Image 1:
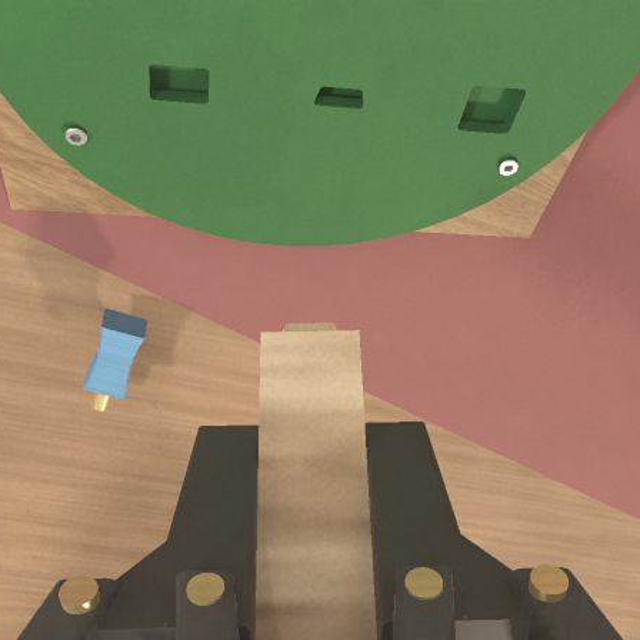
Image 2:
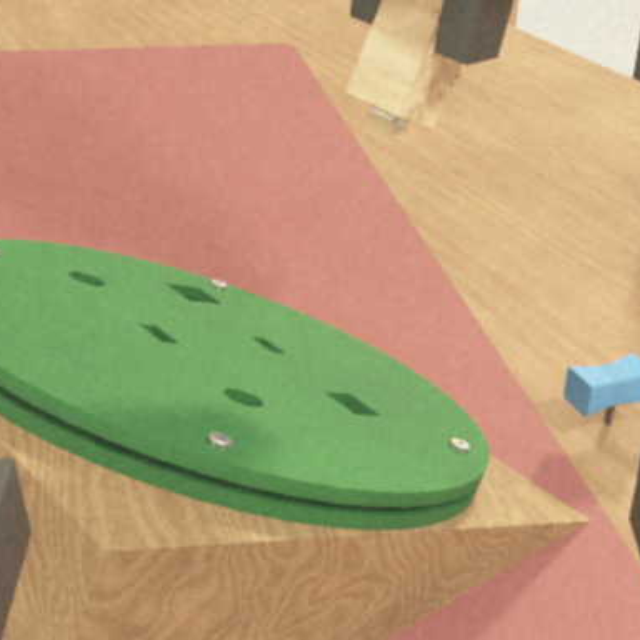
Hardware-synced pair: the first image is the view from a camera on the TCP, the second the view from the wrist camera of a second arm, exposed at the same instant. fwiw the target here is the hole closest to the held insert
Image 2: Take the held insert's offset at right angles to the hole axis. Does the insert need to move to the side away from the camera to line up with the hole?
Yes
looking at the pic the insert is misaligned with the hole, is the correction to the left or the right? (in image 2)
to the left
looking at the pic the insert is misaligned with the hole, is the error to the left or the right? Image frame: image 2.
to the right
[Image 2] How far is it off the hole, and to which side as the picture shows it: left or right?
8 mm to the right
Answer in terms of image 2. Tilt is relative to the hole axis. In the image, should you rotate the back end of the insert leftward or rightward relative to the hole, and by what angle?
Leftward, 2°
